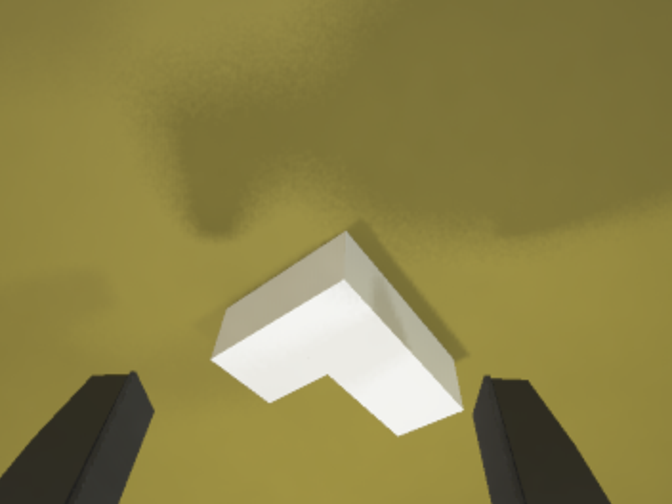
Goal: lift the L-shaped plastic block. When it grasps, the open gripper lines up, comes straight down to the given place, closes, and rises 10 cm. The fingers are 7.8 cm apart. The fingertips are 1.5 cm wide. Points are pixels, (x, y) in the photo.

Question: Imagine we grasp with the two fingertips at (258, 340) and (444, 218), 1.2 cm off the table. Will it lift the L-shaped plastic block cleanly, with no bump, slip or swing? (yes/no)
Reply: no
